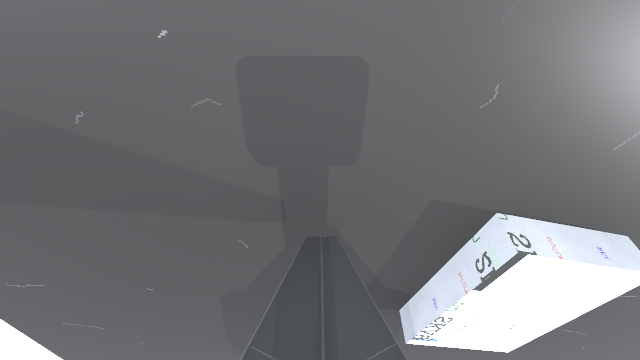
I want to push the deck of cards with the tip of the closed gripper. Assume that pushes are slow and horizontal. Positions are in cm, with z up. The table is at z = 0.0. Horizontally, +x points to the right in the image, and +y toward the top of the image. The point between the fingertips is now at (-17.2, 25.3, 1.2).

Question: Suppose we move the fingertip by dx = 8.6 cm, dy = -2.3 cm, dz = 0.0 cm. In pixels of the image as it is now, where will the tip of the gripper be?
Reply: (520, 274)

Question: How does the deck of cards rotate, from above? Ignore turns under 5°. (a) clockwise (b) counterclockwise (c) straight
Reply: a

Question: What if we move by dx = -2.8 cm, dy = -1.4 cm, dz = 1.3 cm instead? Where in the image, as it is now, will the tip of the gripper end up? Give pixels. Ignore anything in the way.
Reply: (247, 296)

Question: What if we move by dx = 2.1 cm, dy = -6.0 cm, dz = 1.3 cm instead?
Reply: (364, 338)
